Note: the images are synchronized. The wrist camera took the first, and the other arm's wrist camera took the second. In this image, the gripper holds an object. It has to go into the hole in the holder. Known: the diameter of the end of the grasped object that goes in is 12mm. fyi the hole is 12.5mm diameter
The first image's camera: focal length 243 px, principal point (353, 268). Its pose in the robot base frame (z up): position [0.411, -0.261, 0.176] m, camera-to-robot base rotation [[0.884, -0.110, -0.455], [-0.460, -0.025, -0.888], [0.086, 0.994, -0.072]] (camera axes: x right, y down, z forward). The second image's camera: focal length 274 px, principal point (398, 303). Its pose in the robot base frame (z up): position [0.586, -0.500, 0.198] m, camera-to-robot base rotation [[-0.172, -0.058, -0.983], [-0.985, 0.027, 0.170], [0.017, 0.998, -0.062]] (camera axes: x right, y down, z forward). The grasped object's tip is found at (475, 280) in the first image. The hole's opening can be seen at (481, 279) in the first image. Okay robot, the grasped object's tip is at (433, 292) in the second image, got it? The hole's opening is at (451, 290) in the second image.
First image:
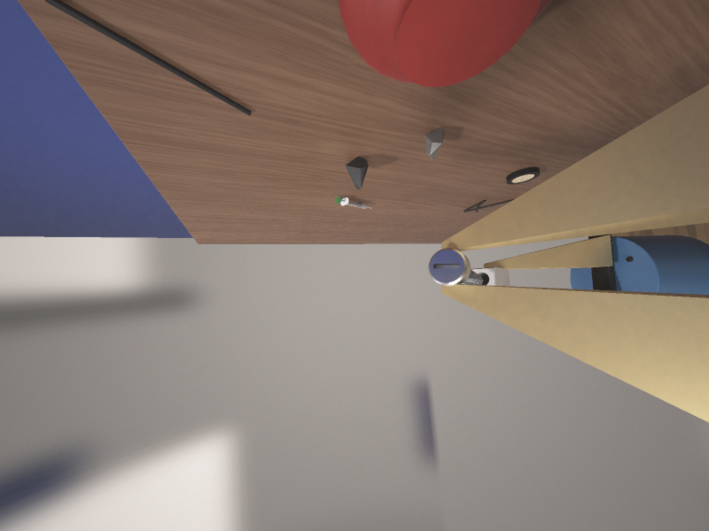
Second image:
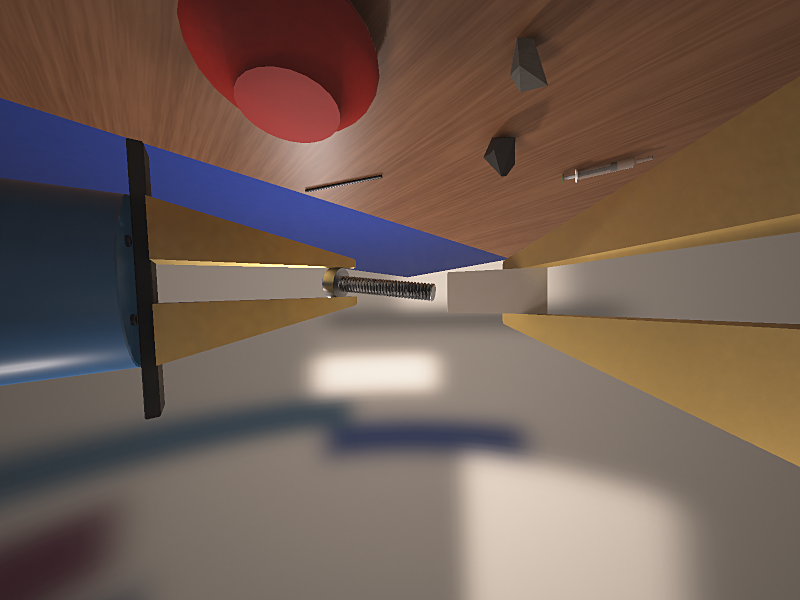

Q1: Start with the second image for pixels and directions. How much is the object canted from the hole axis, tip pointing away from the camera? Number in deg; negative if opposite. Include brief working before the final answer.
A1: Tip at (433, 292)
50 mm back along its center line: (365, 285)
If it were straight, that would be at (368, 293)
The difference has a component of 3.8 px towards the camera
At about 0.76 px/mm, that's 3.8 / 0.76 = 5.0 mm
Its rear end leans asin(5.0 / 50) = 6° that way, so its tip points away from the camera
So: 6
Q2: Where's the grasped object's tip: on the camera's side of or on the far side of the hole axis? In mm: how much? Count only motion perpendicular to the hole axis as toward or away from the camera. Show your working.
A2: The second image: tip at (433, 292), hole at (451, 290)
The first image: tip at (475, 280), hole at (481, 279)
Let g be the gap along the axis, d the offset away from the second image's camera, and s the offset downward in the second image
s ≈ 1.3 mm
In the second image it looks 11.4 mm out along the axis: 0.96 g - 0.26 d = 11.4
In the first image it looks 4.7 mm out along the axis: 0.28 g + 0.96 d = 4.7
Solving: g = 12.2 mm, d = 1.3 mm
So: 1.3 mm to the far side
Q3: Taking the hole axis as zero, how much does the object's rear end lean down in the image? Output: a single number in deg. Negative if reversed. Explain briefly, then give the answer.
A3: Tip at (433, 292)
50 mm back along its center line: (365, 285)
If it were straight, that would be at (368, 293)
The difference has a component of 7.8 px up in the image
At about 1.39 px/mm, that's 7.8 / 1.39 = 5.6 mm
Its rear end leans asin(5.6 / 50) = 6° that way, so its tip points down in the image
So: -6
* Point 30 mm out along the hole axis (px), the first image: (469, 279)
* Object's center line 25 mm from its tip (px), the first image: (468, 277)
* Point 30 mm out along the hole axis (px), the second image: (407, 291)
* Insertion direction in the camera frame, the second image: [0.90, 0.00, -0.44]
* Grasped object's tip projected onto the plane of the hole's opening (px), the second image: (452, 292)
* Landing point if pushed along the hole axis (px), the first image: (479, 280)
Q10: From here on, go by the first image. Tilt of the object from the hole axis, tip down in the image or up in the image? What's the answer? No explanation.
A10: Down
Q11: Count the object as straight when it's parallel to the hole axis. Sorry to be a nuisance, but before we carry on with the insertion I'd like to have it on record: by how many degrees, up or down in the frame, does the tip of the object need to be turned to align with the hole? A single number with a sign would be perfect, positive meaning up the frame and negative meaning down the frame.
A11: +6°
